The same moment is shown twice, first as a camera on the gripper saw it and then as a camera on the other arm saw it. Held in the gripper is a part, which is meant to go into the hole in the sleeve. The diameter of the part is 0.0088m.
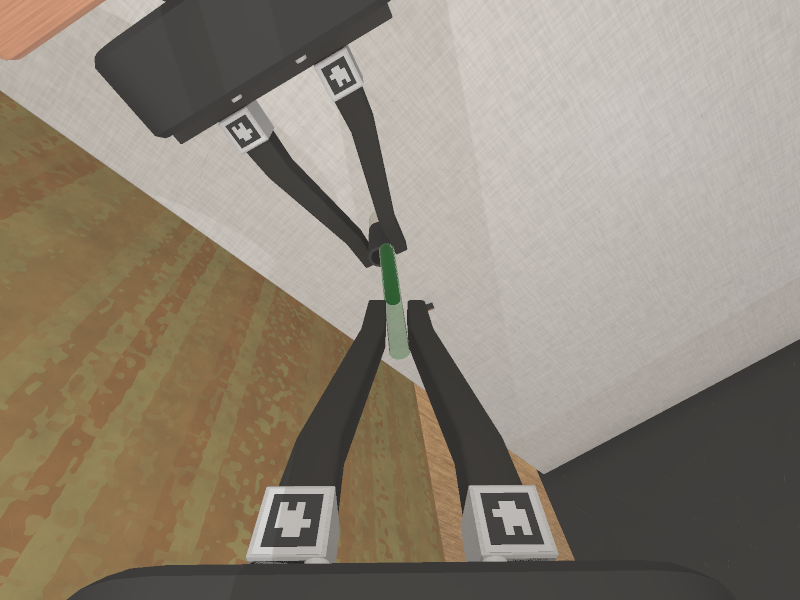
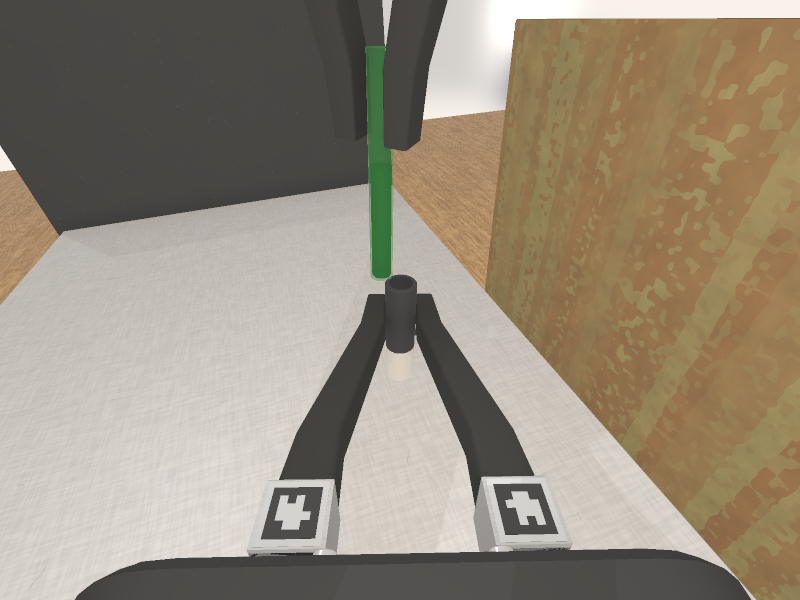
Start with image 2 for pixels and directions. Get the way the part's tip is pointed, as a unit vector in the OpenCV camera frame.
[-0.02, 0.87, 0.49]

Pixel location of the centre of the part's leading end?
(381, 276)

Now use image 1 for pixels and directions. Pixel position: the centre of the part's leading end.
(386, 249)

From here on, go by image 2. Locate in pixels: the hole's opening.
(401, 282)

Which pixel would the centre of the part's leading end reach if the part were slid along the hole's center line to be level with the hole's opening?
(381, 292)

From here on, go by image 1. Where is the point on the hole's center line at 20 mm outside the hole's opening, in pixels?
(379, 275)

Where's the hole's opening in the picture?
(379, 257)

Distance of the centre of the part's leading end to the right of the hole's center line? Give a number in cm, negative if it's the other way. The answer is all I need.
0.43

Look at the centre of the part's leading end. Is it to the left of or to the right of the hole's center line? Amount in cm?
0.43 cm right

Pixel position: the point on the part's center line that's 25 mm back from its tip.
(389, 276)

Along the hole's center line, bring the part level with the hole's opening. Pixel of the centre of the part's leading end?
(386, 242)

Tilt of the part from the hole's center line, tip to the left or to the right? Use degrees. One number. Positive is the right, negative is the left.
-2.6

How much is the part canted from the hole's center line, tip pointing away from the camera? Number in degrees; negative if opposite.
-6.7

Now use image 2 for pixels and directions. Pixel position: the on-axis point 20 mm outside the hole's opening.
(401, 241)

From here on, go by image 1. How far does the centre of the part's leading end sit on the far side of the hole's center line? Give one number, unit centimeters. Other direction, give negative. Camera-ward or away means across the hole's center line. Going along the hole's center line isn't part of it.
-0.98

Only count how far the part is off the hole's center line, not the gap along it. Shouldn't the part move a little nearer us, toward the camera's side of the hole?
No
